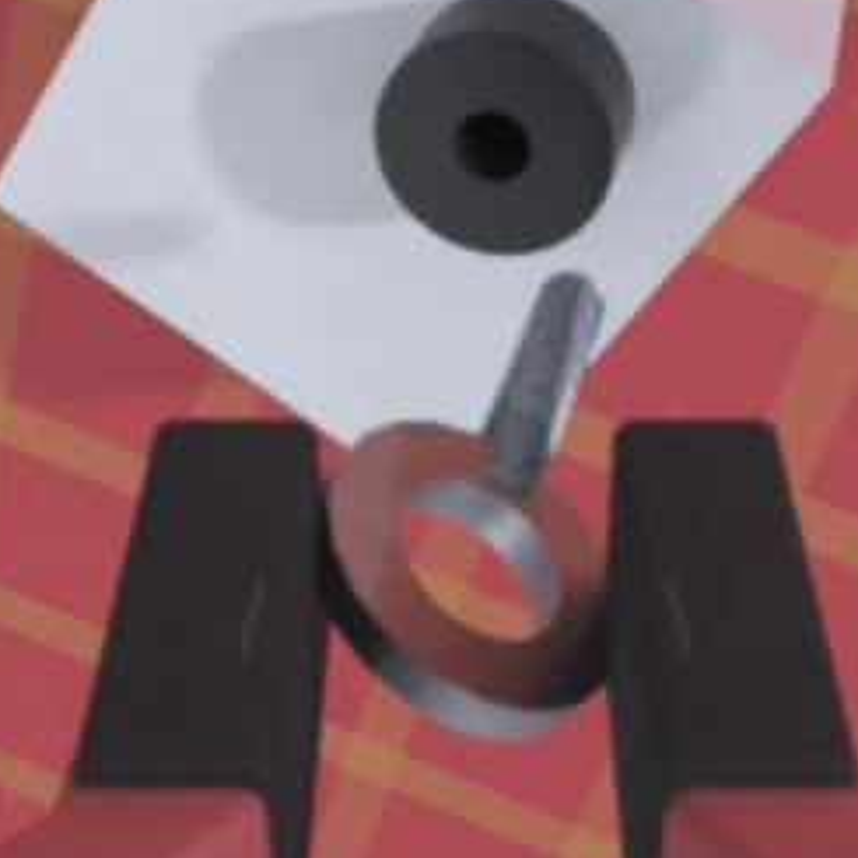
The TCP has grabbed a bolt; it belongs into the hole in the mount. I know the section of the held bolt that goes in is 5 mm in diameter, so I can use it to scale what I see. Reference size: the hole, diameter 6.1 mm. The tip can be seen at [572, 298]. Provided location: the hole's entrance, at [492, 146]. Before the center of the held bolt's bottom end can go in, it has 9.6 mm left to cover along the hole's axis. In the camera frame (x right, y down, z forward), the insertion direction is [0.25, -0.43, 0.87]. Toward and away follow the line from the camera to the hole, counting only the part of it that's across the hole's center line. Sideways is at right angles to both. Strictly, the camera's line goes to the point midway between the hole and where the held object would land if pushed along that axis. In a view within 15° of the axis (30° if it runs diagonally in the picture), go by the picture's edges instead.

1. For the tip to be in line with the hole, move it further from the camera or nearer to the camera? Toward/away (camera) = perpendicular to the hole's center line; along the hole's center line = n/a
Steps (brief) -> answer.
Tip at [572, 298], hole at [492, 146]
Gap along the axis ≈ 9.6 mm
Pushed straight in, it lands at [596, 236]
Its miss has a component of 36.7 px further from the camera
Scale that way ≈ 11.45 px/mm
Offset = 36.7 / 11.45 = 3.2 mm
Answer: nearer
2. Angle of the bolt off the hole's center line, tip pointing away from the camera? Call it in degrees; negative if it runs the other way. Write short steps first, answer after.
If it were straight, the bolt would be seen about 32° from end-on
It's seen about 32° from end-on
Its tail end leans 32 - 32 = 0°
Answer: 0
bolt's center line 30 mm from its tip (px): [469, 566]
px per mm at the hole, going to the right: 13.2
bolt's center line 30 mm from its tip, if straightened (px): [468, 565]
